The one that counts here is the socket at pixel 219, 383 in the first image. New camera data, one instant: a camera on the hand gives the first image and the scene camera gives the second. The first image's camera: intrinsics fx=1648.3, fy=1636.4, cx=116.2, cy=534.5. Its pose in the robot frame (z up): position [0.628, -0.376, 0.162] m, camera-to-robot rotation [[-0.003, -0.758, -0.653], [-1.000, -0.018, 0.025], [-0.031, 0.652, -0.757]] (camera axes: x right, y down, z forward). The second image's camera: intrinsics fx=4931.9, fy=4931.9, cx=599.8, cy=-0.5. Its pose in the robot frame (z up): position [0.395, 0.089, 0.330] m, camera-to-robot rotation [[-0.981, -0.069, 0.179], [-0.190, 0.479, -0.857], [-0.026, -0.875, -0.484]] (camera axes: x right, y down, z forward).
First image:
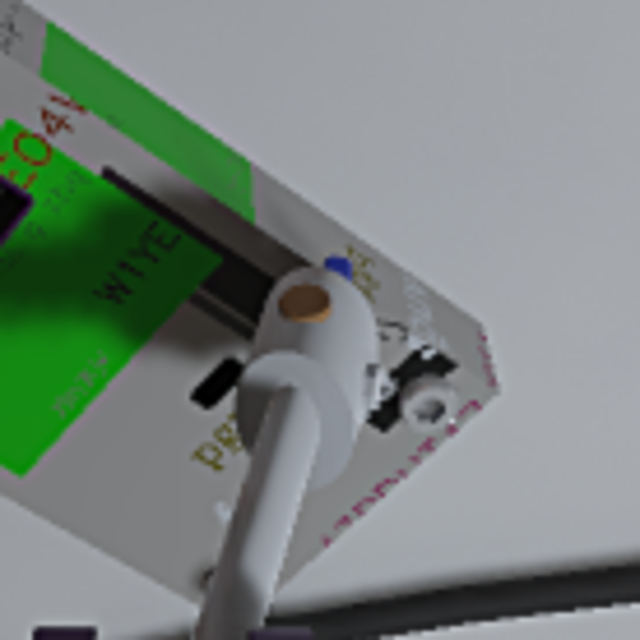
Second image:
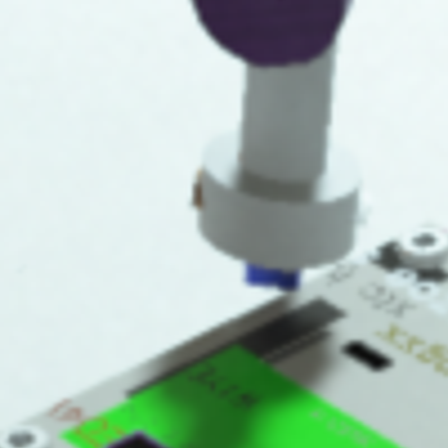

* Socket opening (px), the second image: [367, 355]

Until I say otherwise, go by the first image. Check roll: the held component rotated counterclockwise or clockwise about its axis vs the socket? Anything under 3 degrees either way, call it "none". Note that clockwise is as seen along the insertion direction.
Counterclockwise
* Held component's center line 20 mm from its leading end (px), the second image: [281, 169]

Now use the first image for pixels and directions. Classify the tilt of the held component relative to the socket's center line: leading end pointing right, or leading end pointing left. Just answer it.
Right

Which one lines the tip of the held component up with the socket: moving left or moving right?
Left

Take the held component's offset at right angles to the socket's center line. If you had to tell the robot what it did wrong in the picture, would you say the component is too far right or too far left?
I'd say it's too far right.
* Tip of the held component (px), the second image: [272, 280]
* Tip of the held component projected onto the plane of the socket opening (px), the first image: [337, 272]
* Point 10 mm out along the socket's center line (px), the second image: [362, 283]
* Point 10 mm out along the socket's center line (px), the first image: [220, 438]
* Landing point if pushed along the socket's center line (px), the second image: [273, 293]
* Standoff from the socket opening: 1.7 mm
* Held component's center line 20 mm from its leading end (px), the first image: [295, 417]

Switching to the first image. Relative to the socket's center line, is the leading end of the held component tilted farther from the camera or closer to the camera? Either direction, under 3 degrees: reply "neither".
Closer

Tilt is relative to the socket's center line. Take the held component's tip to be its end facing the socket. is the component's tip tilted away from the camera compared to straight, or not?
no

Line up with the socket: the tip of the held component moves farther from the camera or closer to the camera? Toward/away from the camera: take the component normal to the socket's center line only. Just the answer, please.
Farther
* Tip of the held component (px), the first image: [339, 281]
